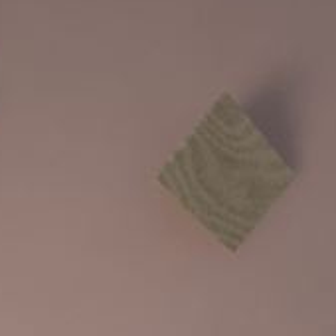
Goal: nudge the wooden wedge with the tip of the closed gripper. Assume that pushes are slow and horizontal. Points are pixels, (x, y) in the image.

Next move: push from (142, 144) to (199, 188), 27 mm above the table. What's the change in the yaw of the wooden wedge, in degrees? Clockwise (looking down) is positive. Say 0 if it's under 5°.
-47
